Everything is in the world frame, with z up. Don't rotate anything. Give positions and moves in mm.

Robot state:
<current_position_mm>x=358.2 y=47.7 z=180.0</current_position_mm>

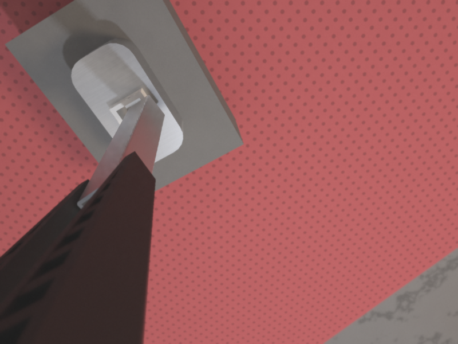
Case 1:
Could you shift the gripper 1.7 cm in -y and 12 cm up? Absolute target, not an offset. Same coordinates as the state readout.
x=358.2 y=30.7 z=300.0
